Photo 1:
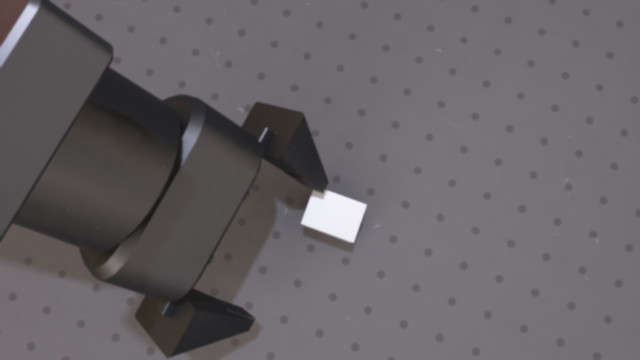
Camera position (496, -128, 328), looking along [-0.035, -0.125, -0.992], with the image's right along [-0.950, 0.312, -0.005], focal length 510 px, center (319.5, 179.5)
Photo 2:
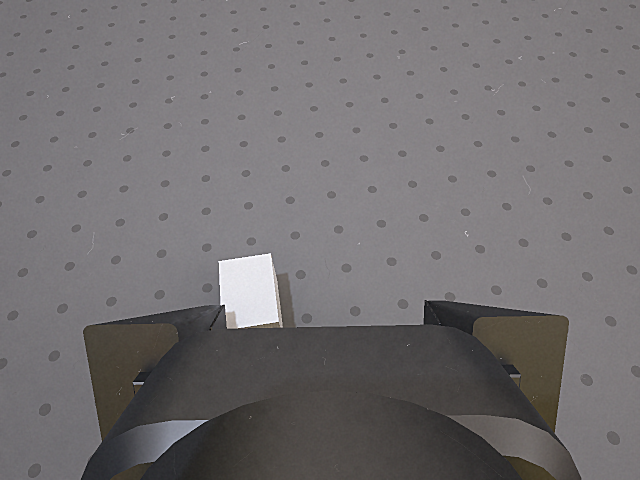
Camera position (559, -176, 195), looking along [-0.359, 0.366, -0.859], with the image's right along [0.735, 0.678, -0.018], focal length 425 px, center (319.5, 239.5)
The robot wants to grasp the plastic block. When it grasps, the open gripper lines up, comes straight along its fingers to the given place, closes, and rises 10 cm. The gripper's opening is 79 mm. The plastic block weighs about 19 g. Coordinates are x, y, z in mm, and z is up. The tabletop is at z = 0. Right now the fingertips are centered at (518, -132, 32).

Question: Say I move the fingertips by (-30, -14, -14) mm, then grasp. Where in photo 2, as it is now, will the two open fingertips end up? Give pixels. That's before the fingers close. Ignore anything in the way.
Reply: (164, 311) and (342, 307)

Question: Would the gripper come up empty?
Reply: No
